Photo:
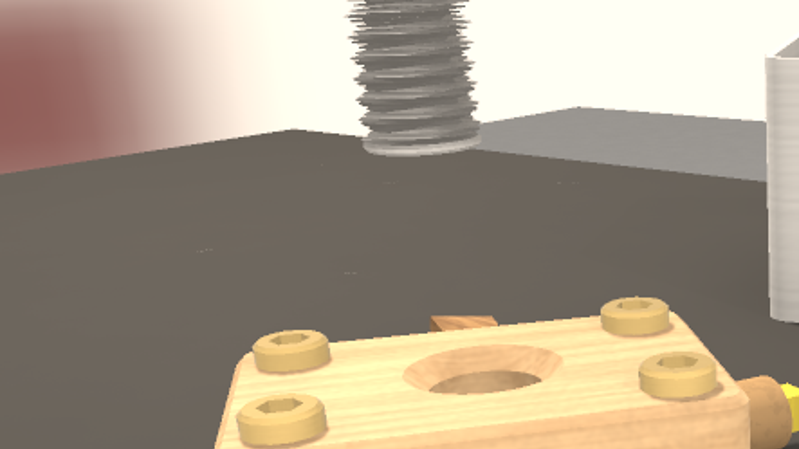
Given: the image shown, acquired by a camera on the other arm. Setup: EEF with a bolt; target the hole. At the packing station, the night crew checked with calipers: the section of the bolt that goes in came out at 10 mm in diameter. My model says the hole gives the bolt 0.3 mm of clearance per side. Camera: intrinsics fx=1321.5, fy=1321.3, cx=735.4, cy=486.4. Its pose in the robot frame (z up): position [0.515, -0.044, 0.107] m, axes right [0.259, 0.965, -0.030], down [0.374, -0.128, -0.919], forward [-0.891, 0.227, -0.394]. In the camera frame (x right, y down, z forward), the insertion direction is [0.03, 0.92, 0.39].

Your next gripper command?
Move the bolt 3.0 mm to the right and 3.8 mm away from the viewer. Then push it straight in.
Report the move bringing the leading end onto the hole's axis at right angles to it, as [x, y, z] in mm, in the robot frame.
[-3.6, 3.1, 0.0]
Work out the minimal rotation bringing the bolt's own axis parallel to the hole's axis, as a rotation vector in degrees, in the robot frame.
[0, 0, 0]
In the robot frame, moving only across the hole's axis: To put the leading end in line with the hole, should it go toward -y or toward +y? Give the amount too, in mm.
3.1 mm +y
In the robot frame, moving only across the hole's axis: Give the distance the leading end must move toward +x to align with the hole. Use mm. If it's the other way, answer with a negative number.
-3.6
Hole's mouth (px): (483, 368)
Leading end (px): (423, 146)
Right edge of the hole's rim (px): (542, 362)
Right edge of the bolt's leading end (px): (481, 143)
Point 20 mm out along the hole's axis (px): (459, 146)
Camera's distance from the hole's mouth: 12.4 cm
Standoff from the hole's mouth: 20.7 mm
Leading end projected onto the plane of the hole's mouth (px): (452, 383)
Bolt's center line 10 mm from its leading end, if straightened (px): (408, 19)
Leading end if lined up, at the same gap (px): (458, 138)
